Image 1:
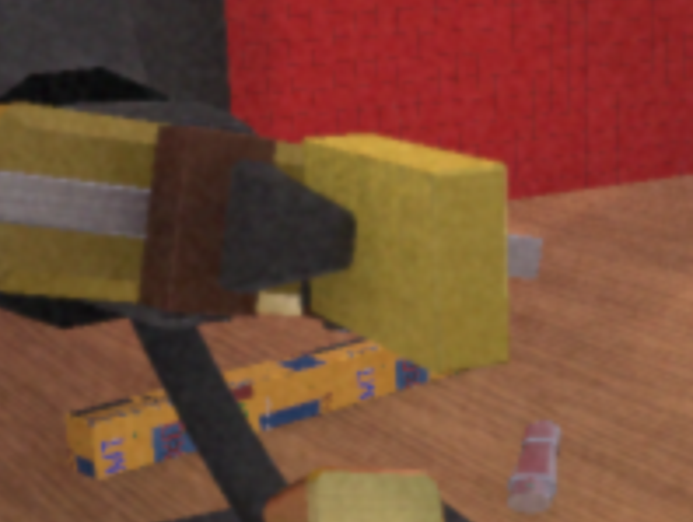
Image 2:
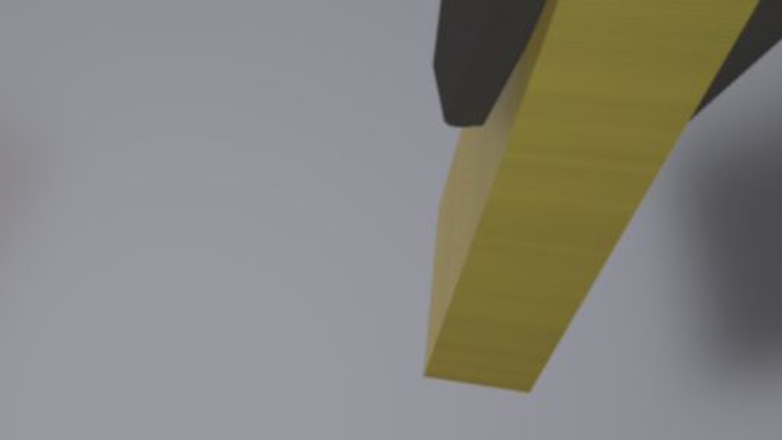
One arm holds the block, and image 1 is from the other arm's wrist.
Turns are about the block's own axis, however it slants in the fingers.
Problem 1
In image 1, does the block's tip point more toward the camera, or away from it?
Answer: Toward

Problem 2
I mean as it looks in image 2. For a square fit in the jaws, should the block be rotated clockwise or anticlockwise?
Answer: Anticlockwise
